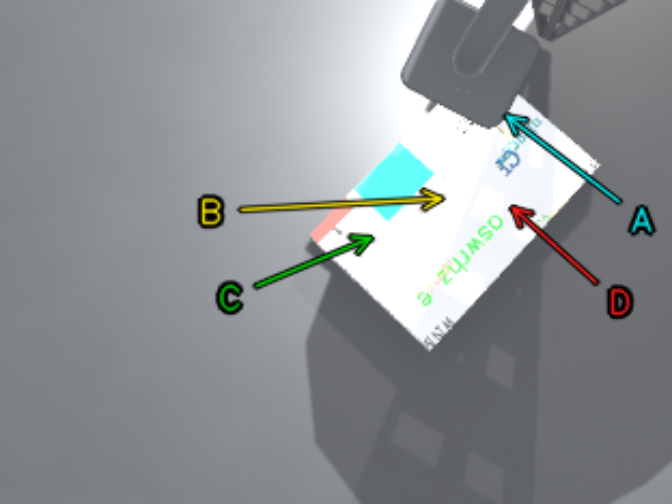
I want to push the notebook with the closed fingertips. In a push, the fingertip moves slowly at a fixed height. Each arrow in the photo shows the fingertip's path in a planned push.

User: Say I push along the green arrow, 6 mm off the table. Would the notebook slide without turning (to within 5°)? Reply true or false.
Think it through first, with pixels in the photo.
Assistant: The push goes from (256, 286) to (370, 238).
In the photo, it goes mostly right.
The center of mass is at (455, 201).
The push's line passes through the center of mass.
Pushing right, through the center of mass, slides it with almost no turn.
Answer: true
